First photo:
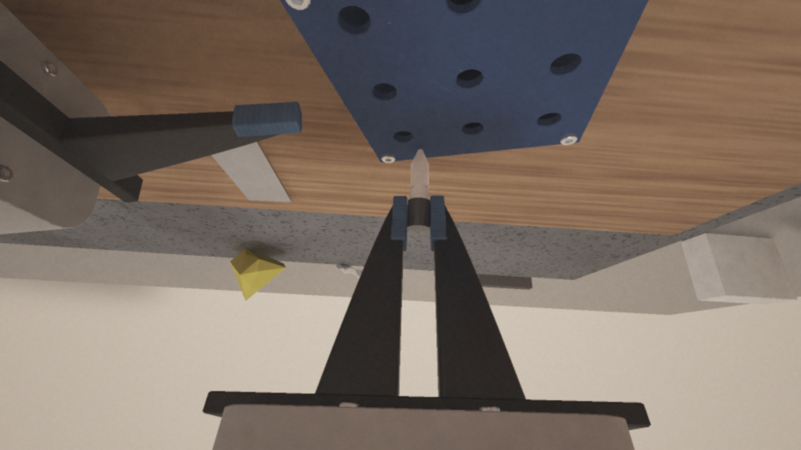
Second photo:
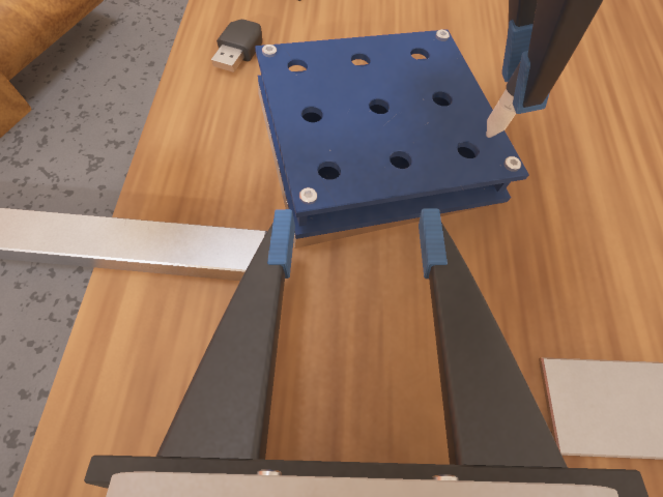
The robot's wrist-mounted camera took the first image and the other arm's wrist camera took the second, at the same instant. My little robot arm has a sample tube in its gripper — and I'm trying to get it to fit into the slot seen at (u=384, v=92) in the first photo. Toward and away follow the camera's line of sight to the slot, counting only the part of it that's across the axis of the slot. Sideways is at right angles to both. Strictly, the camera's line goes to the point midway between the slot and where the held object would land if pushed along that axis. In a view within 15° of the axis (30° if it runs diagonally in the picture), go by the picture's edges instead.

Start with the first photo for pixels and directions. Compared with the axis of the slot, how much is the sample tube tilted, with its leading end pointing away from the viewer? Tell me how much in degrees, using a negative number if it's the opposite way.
-1
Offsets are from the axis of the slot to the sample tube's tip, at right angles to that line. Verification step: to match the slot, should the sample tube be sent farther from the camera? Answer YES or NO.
NO
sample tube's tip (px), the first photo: (420, 150)
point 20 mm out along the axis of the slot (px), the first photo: (382, 143)
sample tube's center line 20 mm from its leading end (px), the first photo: (419, 191)
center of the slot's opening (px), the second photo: (400, 159)
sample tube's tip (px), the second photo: (488, 135)
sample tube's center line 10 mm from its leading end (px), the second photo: (500, 118)
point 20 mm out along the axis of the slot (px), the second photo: (414, 122)
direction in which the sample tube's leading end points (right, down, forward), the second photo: [-0.11, 0.44, 0.89]
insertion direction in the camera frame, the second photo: [-0.09, 0.47, 0.88]
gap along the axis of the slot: 0 mm
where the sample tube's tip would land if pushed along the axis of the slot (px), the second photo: (488, 136)
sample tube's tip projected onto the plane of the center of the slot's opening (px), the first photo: (420, 149)
